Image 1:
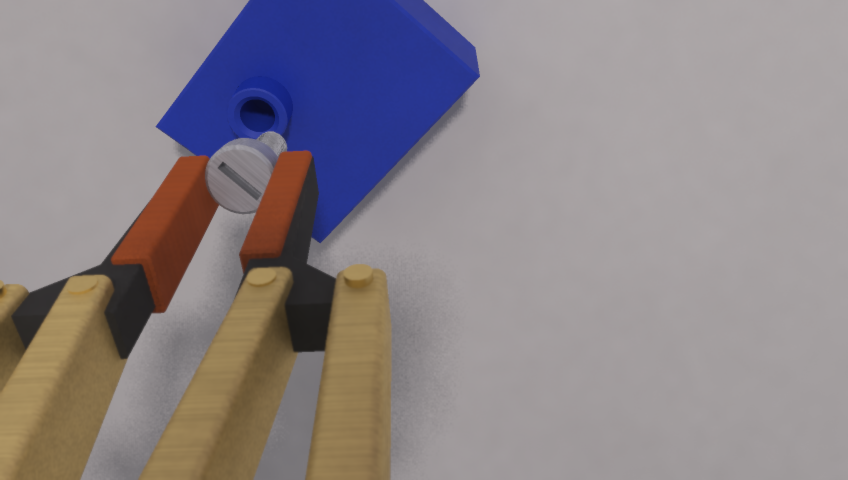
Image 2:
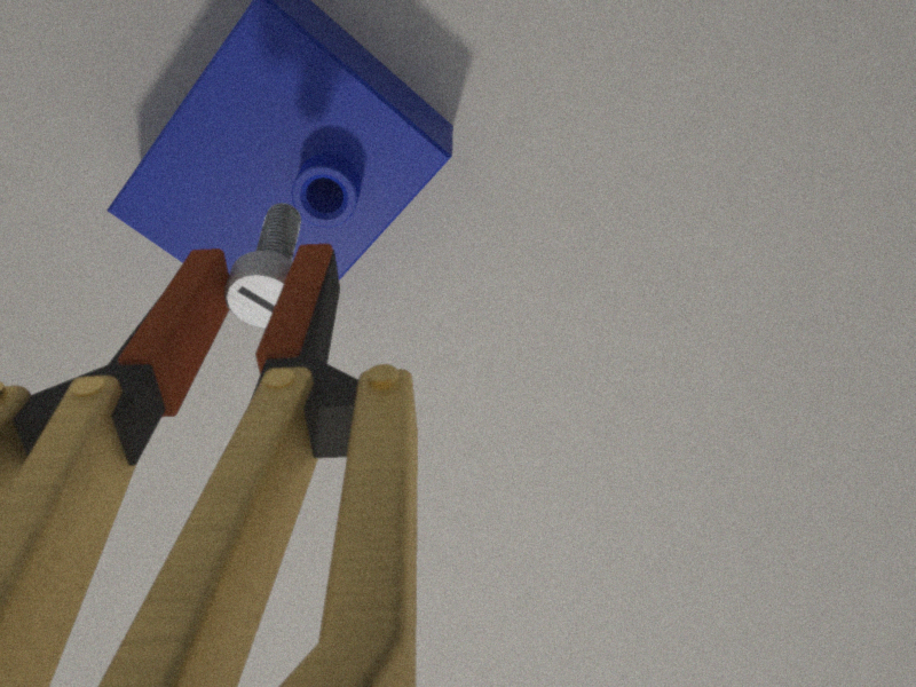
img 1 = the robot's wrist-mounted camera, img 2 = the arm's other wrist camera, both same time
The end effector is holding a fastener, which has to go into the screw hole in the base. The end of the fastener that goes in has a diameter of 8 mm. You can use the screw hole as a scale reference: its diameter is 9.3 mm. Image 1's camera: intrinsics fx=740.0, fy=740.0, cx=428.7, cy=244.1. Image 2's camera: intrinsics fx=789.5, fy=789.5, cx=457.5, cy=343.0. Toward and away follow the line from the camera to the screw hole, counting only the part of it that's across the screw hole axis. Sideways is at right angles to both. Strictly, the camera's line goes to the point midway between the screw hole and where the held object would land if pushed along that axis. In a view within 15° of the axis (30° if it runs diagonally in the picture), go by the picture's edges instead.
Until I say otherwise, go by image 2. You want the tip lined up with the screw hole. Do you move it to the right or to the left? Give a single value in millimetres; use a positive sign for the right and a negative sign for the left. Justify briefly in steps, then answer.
Tip at (284, 216), screw hole at (324, 197)
Gap along the axis ≈ 15.3 mm
Pushed straight in, it lands at (296, 192)
Its miss has a component of 27.9 px to the left
Scale that way ≈ 4.2 px/mm
Offset = 27.9 / 4.2 = 6.6 mm
=> 6.6
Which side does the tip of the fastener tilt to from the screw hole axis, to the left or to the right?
Left
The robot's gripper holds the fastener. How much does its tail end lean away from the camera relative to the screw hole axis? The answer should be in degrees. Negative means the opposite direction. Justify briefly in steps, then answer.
If it were straight, the fastener would be seen about 26° from end-on
It's seen about 35° from end-on
Its tail end leans 35 - 26 = 9° further from the camera, so its tip points nearer to the camera
=> 9
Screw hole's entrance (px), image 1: (256, 117)
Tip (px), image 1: (271, 146)
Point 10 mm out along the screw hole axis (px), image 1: (248, 132)
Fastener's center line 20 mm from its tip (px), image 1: (252, 168)
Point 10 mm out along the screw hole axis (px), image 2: (317, 213)
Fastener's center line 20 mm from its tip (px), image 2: (270, 270)
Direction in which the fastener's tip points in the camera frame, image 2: [-0.01, -0.68, 0.73]
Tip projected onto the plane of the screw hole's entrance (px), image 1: (282, 122)
